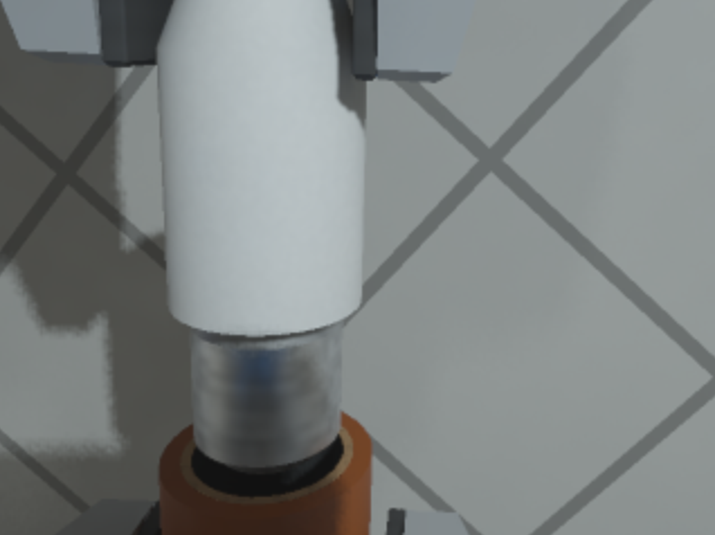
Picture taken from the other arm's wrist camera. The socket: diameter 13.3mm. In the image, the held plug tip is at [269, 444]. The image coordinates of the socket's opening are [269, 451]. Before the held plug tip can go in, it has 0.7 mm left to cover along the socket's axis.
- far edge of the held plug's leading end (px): [269, 419]
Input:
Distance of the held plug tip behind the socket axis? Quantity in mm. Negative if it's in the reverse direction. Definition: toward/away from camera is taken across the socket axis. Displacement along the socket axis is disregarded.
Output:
0.0
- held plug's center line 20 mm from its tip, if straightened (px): [267, 229]
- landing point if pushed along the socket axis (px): [269, 451]
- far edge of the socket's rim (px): [269, 413]
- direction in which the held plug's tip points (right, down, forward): [-0.05, 0.97, 0.24]
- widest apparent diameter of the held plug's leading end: 102 px
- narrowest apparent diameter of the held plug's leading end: 54 px
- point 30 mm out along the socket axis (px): [266, 116]
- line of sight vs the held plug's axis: 58 degrees
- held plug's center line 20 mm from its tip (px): [267, 229]
